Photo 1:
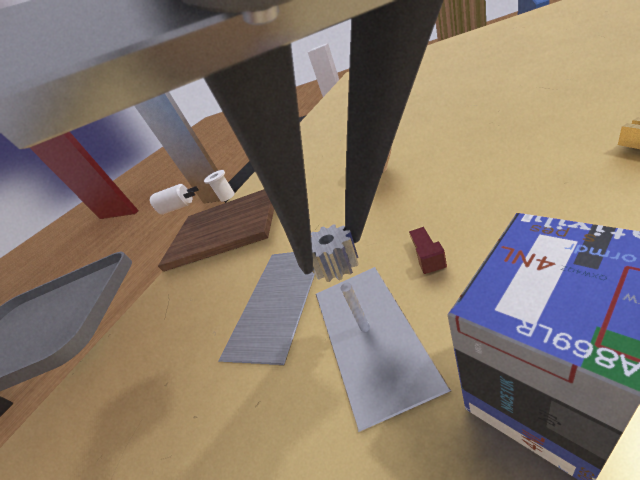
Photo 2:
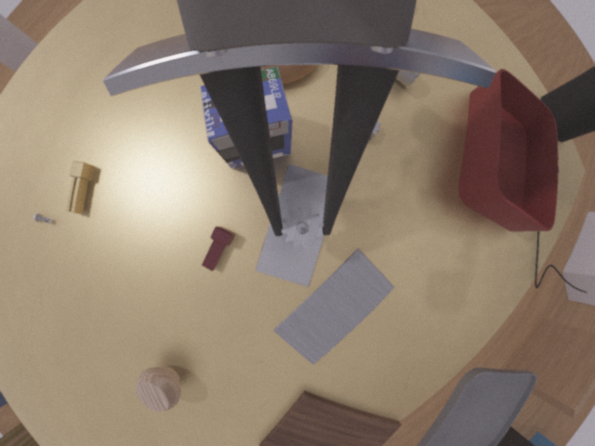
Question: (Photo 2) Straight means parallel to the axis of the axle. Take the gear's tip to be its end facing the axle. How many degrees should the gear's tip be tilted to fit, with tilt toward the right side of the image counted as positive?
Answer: -4°
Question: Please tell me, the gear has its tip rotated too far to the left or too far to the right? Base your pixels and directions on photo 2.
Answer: Too far to the right.
